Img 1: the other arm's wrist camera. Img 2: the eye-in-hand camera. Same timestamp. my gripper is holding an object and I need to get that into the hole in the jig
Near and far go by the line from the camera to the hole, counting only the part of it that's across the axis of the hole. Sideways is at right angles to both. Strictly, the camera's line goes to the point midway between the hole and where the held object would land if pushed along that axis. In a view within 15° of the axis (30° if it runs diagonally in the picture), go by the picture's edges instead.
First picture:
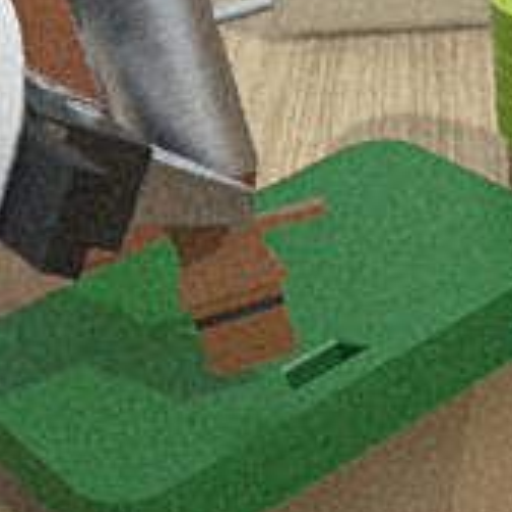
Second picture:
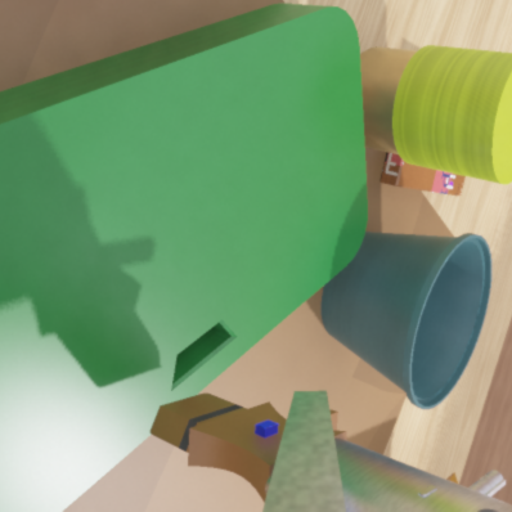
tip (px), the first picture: (254, 358)
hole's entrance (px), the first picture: (320, 360)
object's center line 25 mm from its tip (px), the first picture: (208, 215)
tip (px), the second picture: (182, 410)
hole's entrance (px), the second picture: (203, 349)
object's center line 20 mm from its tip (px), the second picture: (260, 444)
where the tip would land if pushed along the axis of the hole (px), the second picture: (154, 392)
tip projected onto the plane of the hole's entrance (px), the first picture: (263, 396)
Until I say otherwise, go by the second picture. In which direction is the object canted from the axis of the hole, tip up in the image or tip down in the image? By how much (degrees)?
6 degrees down
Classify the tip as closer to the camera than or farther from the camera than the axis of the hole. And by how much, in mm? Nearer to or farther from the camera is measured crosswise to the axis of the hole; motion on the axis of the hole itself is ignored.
6 mm closer
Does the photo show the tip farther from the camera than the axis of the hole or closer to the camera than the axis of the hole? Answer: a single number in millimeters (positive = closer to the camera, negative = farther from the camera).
6
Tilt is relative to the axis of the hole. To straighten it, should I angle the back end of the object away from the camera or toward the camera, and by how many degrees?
Away from the camera, 8 degrees
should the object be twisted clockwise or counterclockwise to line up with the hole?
counterclockwise
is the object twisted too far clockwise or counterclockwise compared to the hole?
clockwise
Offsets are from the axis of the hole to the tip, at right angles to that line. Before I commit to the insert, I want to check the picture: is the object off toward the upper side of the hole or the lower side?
It's off toward the lower side in the picture.
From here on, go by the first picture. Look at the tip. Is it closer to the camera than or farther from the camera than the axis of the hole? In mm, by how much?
7 mm closer
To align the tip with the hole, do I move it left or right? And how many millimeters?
11 mm right
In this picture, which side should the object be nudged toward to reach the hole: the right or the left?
It should be nudged toward the right.
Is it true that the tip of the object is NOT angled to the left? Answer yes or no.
yes
